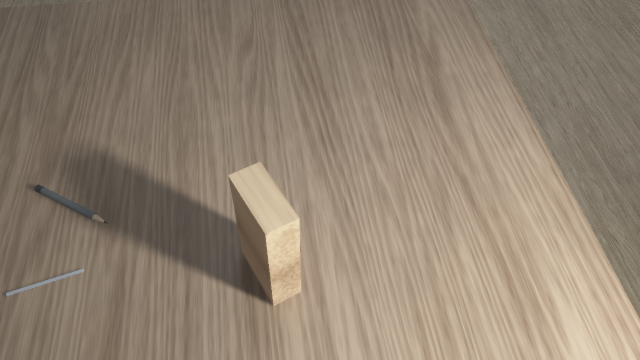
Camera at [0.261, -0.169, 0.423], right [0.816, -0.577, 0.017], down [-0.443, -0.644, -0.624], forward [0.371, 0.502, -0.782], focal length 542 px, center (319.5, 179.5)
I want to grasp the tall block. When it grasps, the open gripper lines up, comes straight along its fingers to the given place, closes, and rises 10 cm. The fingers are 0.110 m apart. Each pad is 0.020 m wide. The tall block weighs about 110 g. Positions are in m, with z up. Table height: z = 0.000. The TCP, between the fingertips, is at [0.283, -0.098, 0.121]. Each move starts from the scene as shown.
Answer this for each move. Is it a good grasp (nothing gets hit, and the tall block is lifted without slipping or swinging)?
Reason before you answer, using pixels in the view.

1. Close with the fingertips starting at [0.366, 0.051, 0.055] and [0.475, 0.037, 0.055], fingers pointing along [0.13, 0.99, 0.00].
Open fingertips: [261, 231] and [377, 183]
Their height above the table: 0.055 m
Way in: a finger hits the tall block at [270, 280].
Answer: No.

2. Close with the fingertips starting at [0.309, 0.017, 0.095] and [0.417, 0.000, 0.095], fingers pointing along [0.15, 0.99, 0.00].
Open fingertips: [210, 274] and [353, 216]
Their height above the table: 0.095 m
Way in: clear.
Between the pads: nothing. They close 0.004 m short of it.
Answer: No.
